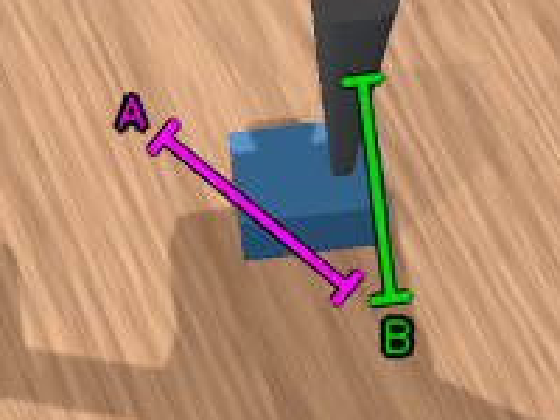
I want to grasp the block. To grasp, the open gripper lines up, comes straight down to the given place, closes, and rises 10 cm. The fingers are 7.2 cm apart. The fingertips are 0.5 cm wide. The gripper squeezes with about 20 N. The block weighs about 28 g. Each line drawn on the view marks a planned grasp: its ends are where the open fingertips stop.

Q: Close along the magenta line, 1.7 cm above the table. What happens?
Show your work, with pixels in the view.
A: Open fingertips: [163, 137] and [346, 287]
Way in: clear.
The fingers overlap it by 0.8 cm from their tips.
They only catch its edge, so the first finger pushes it aside.
Answer: A finger catches its edge, and pushes it aside.
